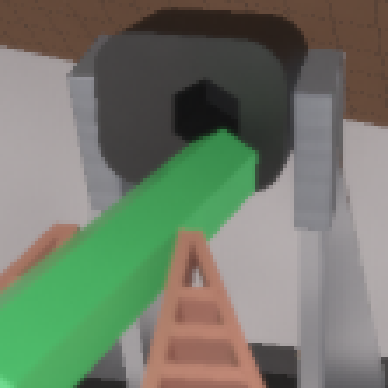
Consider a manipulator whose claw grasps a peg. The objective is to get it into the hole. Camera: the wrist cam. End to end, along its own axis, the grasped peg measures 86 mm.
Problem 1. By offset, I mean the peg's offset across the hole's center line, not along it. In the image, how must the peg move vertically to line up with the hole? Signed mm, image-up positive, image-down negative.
+7.8 mm
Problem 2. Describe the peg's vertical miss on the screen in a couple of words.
Too far down
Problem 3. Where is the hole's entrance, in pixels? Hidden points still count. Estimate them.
(206, 117)
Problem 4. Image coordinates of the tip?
(224, 166)
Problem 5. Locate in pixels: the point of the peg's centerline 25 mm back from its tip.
(173, 212)
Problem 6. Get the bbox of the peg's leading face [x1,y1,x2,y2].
[194, 133, 254, 198]
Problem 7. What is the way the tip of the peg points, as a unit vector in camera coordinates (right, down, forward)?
[0.26, -0.40, 0.88]
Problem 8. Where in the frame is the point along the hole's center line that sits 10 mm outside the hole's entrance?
(193, 131)
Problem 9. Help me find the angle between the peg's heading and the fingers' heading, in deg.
30
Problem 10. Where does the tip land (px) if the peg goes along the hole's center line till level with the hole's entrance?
(232, 155)
